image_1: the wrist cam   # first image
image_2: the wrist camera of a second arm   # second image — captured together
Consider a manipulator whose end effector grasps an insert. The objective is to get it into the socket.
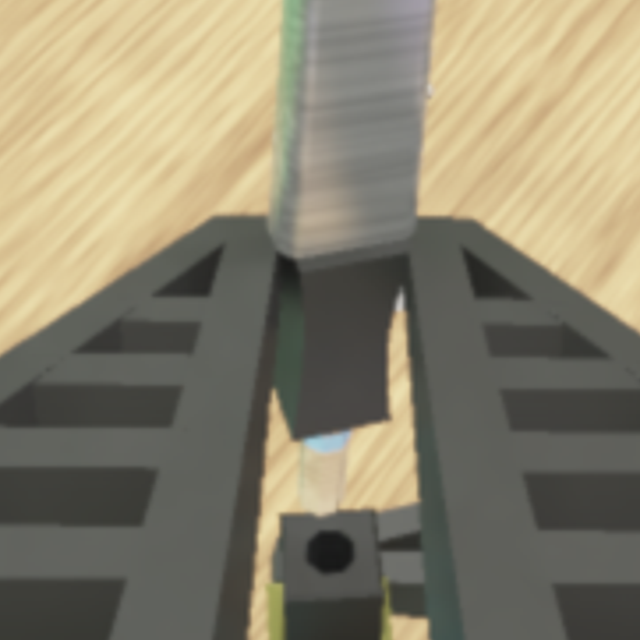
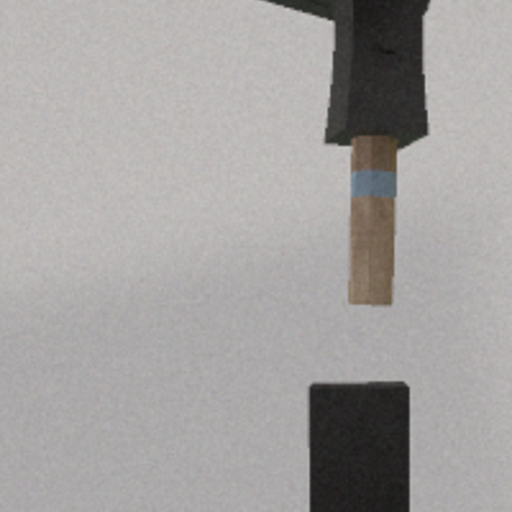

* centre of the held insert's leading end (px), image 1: (320,496)
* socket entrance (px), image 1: (330,551)
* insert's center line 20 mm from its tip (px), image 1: (333,329)
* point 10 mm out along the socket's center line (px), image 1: (330,483)
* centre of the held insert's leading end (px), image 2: (370,304)
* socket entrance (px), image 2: (356,382)
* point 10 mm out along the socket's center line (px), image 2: (355,257)
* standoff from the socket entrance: 6.3 mm
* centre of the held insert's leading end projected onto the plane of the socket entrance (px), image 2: (370,382)
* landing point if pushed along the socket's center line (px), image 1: (320,538)
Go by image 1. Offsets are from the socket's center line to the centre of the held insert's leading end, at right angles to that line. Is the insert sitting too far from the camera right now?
Yes
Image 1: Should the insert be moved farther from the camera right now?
No
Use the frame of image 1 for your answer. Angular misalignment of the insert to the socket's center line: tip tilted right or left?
left
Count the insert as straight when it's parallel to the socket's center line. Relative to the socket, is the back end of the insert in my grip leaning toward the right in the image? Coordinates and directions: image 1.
Yes
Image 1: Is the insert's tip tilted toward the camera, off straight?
Yes.
